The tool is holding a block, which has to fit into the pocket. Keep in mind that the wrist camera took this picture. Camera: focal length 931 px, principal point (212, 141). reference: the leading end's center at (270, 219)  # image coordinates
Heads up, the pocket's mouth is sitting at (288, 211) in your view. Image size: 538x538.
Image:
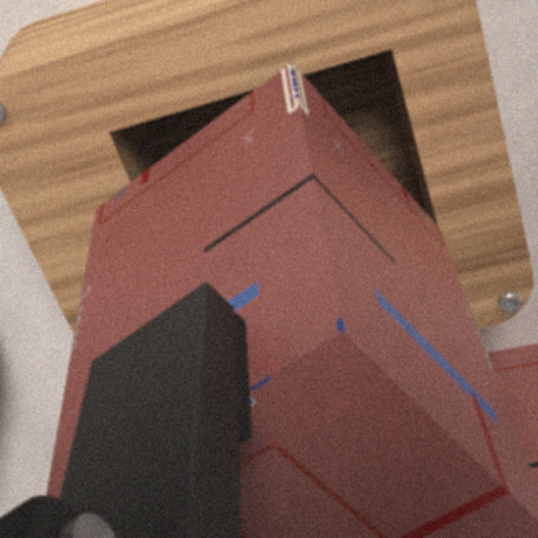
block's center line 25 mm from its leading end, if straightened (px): (276, 303)

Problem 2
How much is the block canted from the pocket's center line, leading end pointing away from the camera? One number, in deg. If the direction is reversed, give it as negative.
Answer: -2.8
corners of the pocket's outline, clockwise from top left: (108, 132), (391, 48), (452, 284), (201, 347)

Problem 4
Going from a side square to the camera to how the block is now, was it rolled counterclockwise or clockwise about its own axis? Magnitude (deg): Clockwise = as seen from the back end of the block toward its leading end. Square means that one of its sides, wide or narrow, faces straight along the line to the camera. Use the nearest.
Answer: 33.5 degrees counterclockwise
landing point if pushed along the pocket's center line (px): (269, 211)
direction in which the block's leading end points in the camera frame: [-0.01, -0.51, 0.86]

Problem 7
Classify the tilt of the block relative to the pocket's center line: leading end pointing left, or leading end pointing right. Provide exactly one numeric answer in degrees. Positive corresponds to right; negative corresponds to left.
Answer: -0.9

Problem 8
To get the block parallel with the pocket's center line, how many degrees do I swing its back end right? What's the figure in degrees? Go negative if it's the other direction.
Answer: -0.9

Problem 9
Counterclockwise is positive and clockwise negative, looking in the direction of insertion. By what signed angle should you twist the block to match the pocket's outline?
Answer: -22.1°

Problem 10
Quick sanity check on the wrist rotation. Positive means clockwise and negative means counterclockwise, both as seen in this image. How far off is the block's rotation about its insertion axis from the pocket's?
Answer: -22.1°
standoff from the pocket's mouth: 2.5 mm
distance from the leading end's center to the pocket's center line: 3.5 mm
